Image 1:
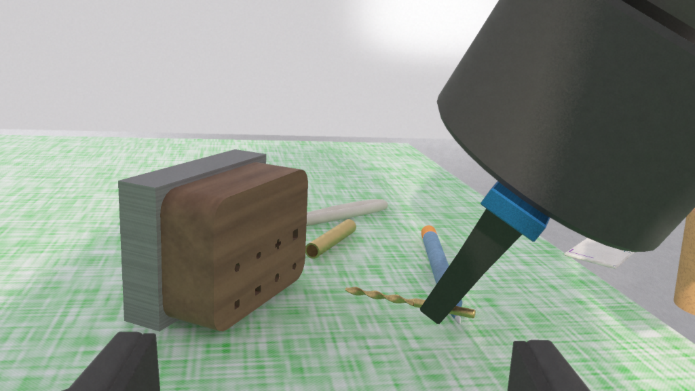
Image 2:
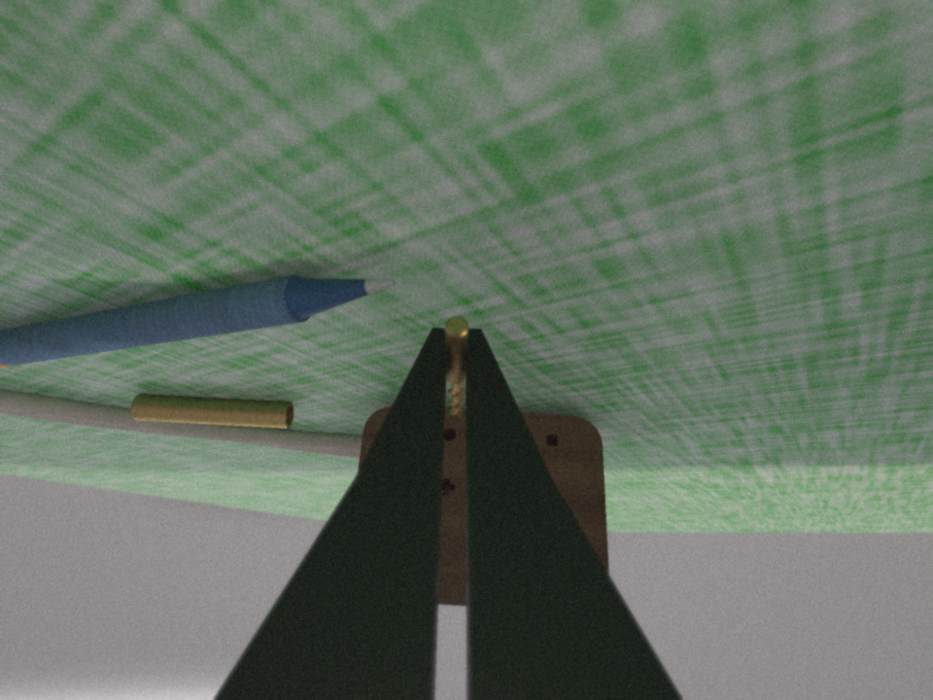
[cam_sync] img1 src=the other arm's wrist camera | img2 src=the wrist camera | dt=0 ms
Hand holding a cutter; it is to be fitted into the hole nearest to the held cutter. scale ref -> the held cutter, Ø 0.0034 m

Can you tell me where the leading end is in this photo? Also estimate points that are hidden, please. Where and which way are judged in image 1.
(346, 289)

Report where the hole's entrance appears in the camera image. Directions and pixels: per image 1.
(277, 277)

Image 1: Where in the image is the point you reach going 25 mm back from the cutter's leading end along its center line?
(405, 300)

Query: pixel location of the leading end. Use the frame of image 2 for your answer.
(455, 413)

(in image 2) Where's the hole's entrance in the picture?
(449, 434)

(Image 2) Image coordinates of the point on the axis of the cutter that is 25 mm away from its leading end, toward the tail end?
(455, 381)

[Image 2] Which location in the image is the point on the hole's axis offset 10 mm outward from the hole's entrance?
(449, 425)

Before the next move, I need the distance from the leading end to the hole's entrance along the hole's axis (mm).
33.5

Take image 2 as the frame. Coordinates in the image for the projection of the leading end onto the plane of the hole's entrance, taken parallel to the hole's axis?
(454, 445)

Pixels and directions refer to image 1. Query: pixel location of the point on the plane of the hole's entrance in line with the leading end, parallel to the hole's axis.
(275, 272)

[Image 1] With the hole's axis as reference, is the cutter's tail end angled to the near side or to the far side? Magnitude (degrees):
1.2 degrees to the near side

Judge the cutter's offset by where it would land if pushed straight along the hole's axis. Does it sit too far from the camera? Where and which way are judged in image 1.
No.

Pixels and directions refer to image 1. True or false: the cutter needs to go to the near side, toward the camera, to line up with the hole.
False

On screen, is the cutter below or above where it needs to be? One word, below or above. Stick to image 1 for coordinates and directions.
above
